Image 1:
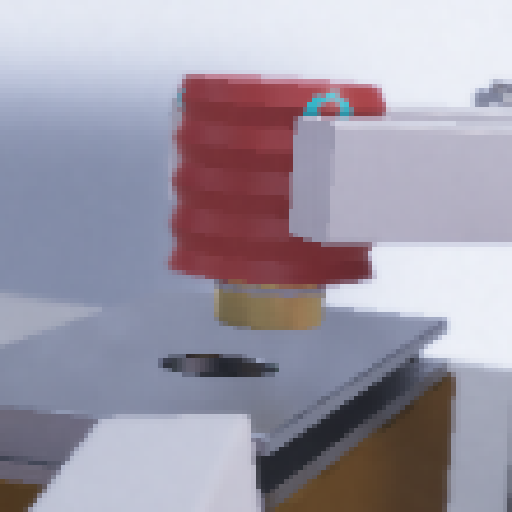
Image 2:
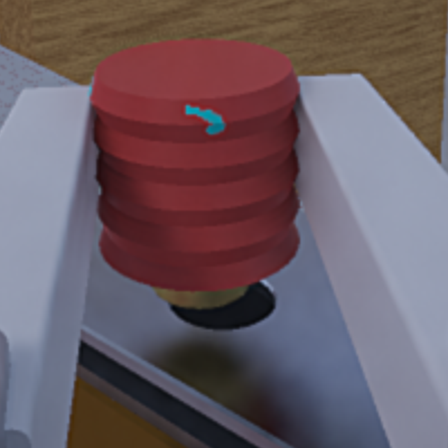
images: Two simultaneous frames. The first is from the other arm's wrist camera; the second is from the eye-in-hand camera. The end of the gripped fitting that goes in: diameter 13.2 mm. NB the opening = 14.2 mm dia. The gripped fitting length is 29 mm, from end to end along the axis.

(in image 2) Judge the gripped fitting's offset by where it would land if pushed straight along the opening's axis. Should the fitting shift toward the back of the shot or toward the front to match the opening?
Toward the back
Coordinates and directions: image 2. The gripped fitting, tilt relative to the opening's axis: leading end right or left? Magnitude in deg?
0°
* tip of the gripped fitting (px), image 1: [268, 321]
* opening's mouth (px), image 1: [218, 365]
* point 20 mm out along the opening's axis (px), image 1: [227, 200]
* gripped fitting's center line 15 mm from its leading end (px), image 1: [275, 197]
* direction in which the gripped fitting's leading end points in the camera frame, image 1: [-0.08, 0.99, 0.15]
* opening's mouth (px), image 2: [222, 297]
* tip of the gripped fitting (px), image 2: [200, 280]
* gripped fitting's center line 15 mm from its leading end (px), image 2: [196, 173]
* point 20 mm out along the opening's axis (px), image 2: [218, 161]
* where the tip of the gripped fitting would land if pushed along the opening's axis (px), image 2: [201, 319]
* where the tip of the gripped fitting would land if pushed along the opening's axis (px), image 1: [265, 369]
